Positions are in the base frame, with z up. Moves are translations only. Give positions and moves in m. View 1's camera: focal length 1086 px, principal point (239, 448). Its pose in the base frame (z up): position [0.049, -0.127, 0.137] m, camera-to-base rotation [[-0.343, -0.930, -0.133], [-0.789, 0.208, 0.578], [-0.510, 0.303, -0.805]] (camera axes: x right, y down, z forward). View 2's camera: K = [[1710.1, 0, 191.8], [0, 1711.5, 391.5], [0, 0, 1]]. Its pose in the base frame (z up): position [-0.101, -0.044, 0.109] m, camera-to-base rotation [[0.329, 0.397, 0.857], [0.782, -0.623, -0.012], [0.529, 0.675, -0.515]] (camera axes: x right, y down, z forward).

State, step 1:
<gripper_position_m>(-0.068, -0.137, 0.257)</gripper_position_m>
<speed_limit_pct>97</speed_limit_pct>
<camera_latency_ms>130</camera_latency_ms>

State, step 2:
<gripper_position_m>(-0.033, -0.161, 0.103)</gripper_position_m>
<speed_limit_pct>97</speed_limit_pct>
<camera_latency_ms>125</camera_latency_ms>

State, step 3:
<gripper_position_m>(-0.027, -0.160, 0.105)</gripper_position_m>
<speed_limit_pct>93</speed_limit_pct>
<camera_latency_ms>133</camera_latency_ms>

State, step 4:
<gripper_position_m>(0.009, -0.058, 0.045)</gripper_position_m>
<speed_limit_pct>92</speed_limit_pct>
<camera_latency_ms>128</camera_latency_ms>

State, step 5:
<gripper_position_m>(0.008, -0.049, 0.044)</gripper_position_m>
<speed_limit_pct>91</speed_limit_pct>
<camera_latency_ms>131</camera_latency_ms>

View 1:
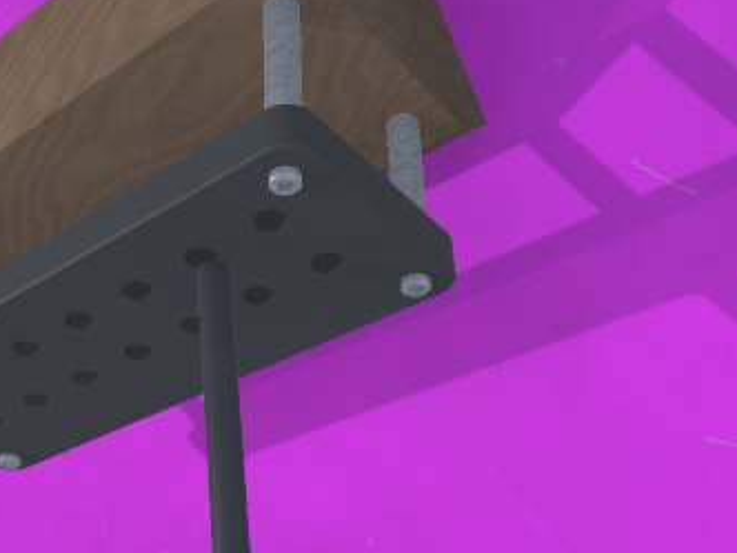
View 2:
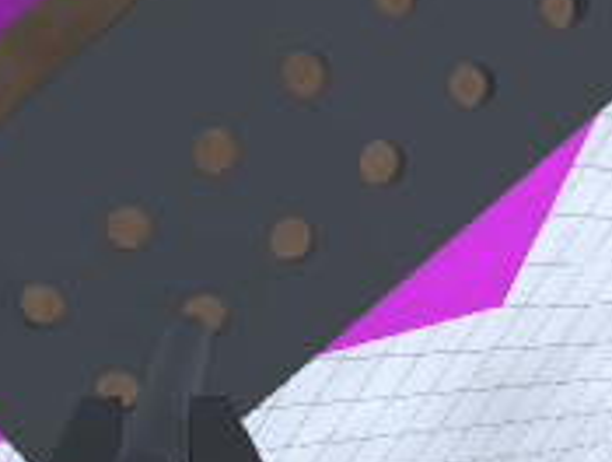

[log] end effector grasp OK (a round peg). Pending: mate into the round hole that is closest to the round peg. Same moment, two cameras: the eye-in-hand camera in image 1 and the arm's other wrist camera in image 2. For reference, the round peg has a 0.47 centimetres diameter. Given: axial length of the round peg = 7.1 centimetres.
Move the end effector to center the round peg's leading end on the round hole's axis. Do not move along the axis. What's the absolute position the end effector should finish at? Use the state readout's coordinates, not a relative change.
(0.008, -0.047, 0.044)

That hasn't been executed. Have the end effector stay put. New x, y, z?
(0.008, -0.049, 0.044)

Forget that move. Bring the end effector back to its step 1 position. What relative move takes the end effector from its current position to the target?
(-0.076, -0.088, 0.213)

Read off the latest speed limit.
91%
